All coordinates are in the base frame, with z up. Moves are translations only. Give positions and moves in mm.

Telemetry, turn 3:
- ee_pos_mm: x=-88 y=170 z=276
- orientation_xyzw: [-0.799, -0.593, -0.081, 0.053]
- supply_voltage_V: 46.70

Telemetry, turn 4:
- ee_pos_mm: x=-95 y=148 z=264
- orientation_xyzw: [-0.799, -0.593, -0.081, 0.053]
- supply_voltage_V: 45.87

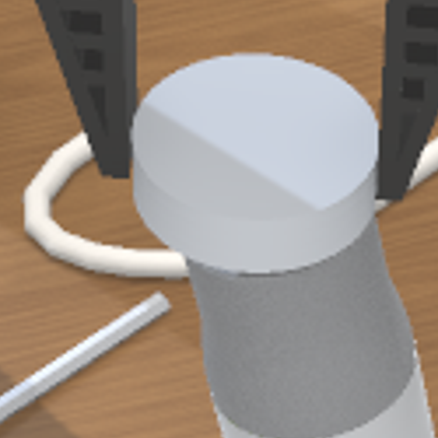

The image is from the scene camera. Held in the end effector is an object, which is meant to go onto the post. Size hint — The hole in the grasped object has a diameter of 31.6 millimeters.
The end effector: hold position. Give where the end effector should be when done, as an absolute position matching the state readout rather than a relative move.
x=-95 y=148 z=264
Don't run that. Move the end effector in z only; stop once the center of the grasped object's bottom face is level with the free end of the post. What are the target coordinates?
x=-95 y=148 z=251
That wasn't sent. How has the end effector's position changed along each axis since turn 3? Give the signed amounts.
x=-7 y=-22 z=-12
